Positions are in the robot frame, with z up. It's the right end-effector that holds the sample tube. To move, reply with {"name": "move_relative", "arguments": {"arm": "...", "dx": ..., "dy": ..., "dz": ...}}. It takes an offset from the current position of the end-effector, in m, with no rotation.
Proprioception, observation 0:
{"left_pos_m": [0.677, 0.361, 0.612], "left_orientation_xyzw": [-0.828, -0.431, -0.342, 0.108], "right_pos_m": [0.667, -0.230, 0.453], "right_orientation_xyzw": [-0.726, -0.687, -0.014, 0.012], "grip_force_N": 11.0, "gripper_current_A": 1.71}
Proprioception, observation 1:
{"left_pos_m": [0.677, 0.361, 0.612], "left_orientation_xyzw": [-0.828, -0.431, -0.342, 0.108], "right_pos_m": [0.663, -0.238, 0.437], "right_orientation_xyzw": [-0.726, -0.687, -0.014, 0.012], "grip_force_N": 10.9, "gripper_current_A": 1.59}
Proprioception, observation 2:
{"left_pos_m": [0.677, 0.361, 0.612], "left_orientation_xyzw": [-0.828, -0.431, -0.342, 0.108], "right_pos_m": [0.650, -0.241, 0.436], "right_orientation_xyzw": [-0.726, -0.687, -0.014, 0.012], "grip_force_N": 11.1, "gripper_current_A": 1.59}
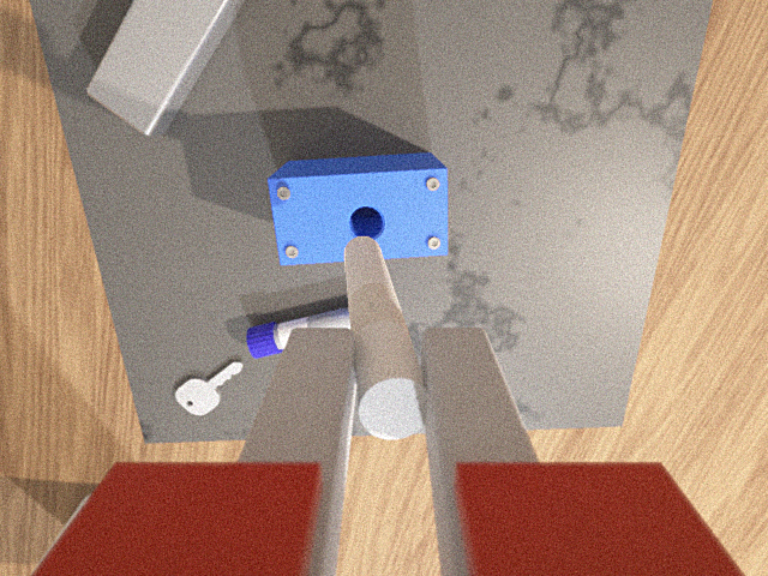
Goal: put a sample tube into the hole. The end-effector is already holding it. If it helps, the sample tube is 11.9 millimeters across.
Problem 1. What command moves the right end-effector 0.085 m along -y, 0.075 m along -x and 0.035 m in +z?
{"name": "move_relative", "arguments": {"arm": "right", "dx": -0.075, "dy": -0.085, "dz": 0.035}}
